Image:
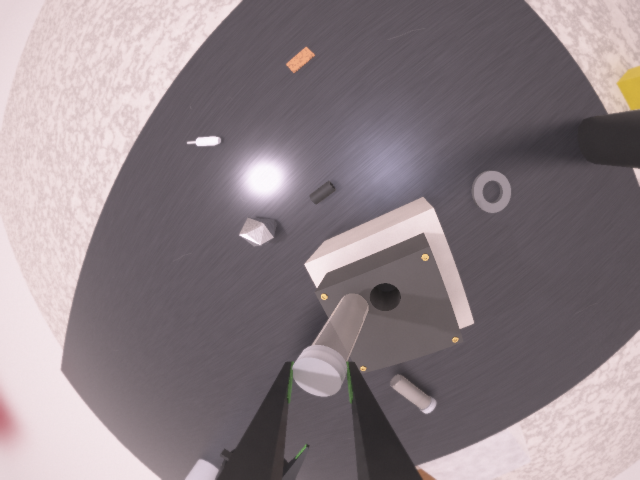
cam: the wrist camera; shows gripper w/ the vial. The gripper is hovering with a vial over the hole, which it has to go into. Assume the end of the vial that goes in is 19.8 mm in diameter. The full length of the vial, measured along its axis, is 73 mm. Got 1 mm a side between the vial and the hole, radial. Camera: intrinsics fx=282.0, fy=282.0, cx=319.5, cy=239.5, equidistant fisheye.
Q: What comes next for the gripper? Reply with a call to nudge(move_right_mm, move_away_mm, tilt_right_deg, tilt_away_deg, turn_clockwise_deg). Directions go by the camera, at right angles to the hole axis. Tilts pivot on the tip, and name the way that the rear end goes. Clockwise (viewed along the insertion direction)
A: nudge(19.6, -4.5, 5, 0, 0)
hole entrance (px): (385, 297)
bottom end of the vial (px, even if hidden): (354, 306)
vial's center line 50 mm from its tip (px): (331, 349)
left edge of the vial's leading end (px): (341, 303)
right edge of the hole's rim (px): (400, 300)
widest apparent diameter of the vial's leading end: 27 px
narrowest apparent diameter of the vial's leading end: 23 px
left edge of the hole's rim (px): (369, 294)
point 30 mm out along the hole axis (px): (383, 319)
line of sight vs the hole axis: 27 deg
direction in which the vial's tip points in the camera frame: [0.34, -0.25, 0.91]
